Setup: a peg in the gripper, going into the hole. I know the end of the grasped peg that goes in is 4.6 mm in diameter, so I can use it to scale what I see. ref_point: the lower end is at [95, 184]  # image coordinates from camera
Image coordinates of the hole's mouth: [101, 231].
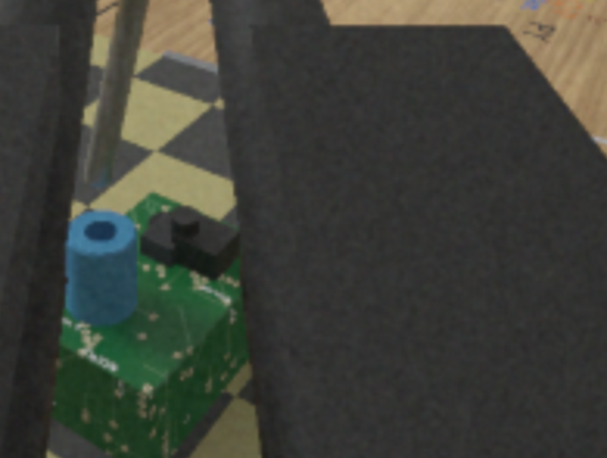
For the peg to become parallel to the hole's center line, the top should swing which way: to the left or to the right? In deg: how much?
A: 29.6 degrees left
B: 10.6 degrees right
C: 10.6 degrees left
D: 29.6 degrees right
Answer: C
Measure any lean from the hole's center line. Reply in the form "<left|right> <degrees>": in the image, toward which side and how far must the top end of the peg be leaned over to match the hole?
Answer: left 10.6
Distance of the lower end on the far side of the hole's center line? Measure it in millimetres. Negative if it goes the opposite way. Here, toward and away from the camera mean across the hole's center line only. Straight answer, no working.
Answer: +4.1
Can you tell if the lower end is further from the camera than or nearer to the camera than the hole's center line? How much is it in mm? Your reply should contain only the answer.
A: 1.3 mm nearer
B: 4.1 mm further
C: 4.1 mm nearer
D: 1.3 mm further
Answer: B
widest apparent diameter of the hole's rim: 34 px
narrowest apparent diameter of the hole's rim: 22 px
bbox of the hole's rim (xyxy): [84, 220, 117, 242]
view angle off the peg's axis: 52.8 degrees
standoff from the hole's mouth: 5.7 mm
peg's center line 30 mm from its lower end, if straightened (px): [92, 11]
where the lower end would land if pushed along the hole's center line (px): [96, 214]
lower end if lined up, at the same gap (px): [100, 199]
